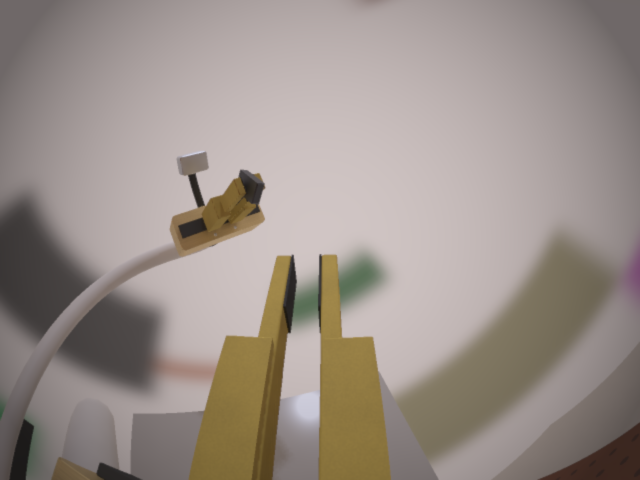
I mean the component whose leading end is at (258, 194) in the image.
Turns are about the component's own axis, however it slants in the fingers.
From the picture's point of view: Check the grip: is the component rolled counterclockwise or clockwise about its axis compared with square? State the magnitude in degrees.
clockwise, 16°

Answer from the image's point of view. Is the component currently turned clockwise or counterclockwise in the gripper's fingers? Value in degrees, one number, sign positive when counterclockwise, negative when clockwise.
-16

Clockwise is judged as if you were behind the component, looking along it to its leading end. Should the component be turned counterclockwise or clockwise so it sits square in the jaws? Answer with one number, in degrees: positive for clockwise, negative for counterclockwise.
+16
